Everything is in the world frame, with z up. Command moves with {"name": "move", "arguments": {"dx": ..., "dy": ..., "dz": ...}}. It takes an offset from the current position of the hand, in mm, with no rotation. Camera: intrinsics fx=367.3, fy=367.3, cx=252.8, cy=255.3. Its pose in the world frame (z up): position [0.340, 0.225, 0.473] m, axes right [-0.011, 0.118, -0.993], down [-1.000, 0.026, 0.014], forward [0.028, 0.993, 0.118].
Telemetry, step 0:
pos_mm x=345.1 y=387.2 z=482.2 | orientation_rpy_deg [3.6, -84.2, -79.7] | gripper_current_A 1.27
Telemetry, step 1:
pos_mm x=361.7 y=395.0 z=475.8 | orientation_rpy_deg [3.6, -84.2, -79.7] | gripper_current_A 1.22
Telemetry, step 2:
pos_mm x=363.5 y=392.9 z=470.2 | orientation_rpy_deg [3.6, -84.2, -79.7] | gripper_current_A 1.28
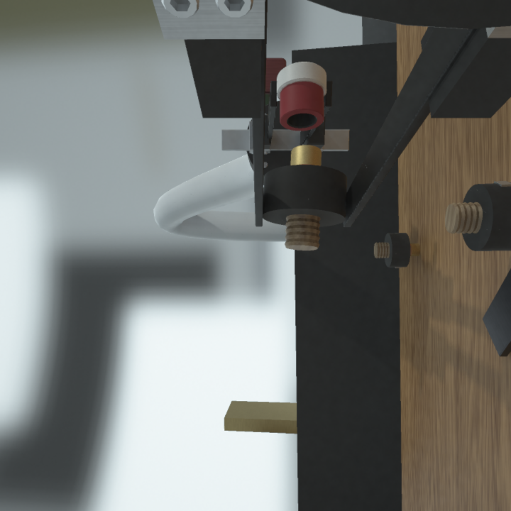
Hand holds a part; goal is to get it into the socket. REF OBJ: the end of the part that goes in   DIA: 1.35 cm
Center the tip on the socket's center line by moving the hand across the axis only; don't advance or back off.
{"name": "move", "arguments": {"dx": -1.7, "dy": 15.4, "dz": 1.7}}

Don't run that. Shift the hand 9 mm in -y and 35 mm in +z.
{"name": "move", "arguments": {"dx": 0.0, "dy": -9.0, "dz": 35.0}}

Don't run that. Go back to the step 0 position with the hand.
{"name": "move", "arguments": {"dx": -18.4, "dy": -5.7, "dz": 12.0}}

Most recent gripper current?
1.28 A
